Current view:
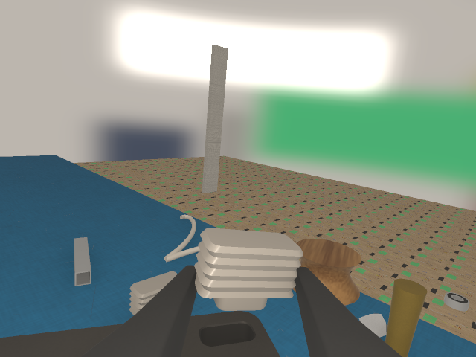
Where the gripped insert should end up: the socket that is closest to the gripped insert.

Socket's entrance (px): [227, 333]
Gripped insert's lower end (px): [239, 302]
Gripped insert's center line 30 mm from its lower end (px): [251, 243]
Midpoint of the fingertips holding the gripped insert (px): [246, 274]
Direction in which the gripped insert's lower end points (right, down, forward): [-0.19, 0.97, 0.17]
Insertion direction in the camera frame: [-0.09, 0.98, 0.20]
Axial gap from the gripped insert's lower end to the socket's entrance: 14.3 mm
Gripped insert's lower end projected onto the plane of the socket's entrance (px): [236, 329]
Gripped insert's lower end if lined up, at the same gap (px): [230, 306]
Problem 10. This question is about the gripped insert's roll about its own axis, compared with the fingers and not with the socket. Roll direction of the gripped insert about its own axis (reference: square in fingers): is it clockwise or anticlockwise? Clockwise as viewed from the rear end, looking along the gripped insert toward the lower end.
Anticlockwise
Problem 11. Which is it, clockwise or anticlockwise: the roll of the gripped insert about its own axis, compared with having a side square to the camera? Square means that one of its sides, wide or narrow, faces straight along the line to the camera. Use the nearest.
Anticlockwise
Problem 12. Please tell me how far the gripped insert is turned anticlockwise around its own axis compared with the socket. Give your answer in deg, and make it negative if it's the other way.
0
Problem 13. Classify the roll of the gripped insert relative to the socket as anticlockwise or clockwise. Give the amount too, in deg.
0°
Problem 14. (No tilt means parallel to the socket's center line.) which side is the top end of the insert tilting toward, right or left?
right
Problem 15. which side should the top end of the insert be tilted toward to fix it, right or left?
left
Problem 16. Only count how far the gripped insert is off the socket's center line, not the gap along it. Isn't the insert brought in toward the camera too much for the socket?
No
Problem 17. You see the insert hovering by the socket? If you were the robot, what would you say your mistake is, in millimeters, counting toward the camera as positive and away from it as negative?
-3.3 mm
